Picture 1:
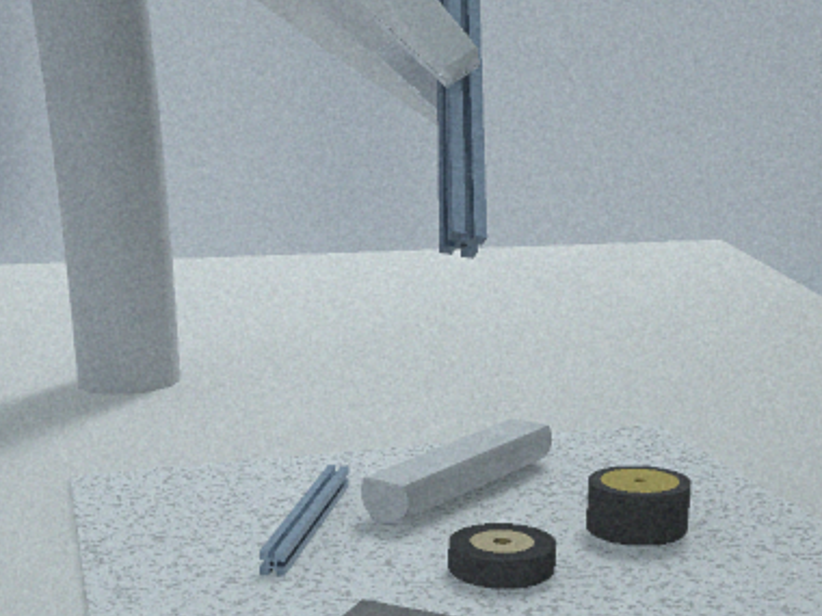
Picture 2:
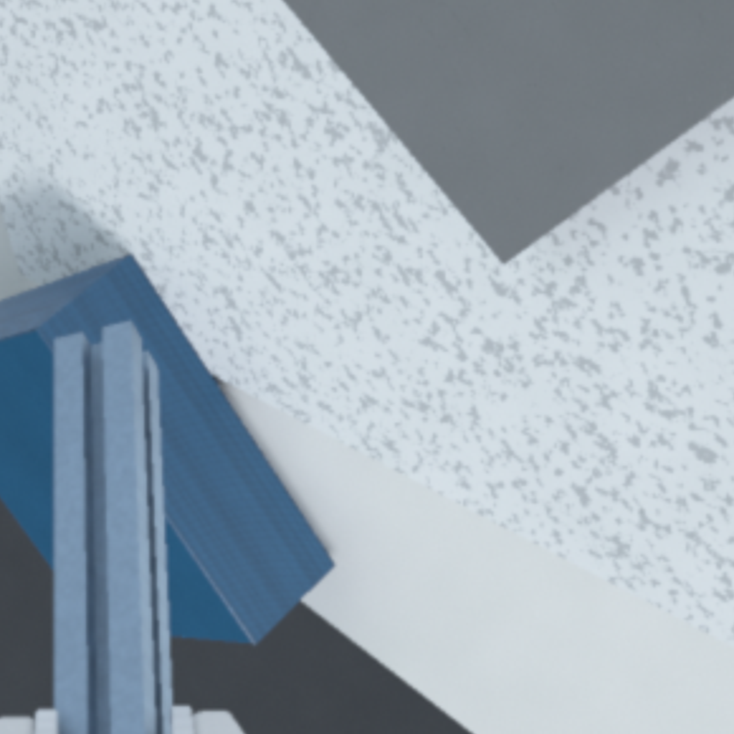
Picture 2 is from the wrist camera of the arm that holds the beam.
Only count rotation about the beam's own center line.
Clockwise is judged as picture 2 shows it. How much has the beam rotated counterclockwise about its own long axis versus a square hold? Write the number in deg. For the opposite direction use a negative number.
19.5
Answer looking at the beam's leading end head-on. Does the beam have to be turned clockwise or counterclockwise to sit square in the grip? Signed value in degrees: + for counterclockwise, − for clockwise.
19.5
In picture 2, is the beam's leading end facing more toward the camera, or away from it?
away
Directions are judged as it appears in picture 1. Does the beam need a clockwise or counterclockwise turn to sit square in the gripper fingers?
counterclockwise
